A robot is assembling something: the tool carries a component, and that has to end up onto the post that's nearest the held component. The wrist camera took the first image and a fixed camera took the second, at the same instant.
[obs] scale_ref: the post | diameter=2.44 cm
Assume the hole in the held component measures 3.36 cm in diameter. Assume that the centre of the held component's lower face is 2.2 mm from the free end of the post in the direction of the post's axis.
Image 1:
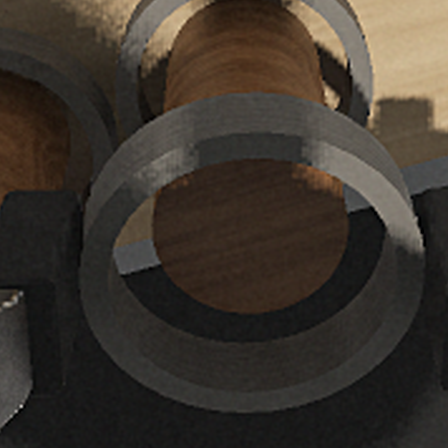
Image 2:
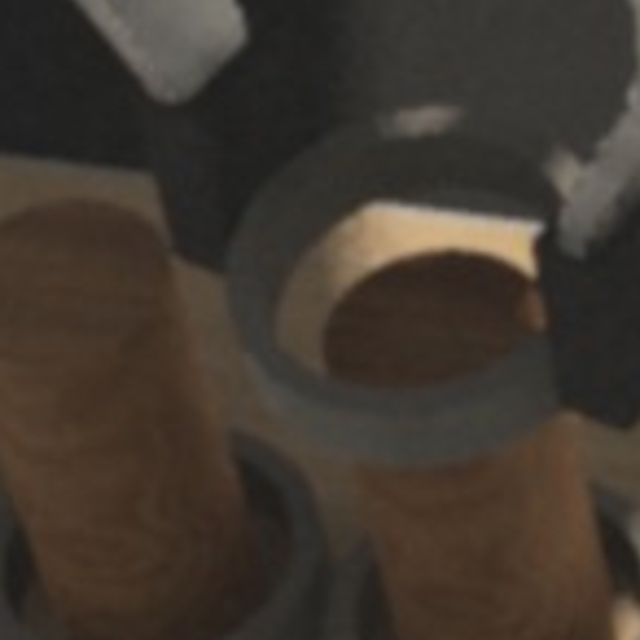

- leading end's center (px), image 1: [248, 235]
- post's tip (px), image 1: [250, 229]
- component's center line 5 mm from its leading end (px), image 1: [251, 259]
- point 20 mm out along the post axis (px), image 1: [253, 318]
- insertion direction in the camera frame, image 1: [-0.01, -0.42, 0.91]
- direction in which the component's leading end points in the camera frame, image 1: [-0.04, -0.51, 0.86]
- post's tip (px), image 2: [436, 331]
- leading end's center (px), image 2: [433, 313]
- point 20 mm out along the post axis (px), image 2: [404, 197]
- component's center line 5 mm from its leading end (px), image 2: [424, 284]
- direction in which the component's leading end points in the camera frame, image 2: [0.06, 0.54, 0.84]
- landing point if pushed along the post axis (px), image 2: [437, 328]
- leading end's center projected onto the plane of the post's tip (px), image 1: [248, 226]
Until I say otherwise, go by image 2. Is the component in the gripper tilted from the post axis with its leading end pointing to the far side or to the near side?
far side
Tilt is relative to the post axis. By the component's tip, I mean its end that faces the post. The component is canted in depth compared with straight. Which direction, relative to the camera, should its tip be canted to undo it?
Toward the camera
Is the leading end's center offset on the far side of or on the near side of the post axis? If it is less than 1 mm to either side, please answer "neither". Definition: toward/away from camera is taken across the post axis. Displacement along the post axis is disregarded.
neither
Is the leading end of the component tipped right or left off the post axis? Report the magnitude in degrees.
3° right
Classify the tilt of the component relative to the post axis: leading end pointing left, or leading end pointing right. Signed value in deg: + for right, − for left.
3
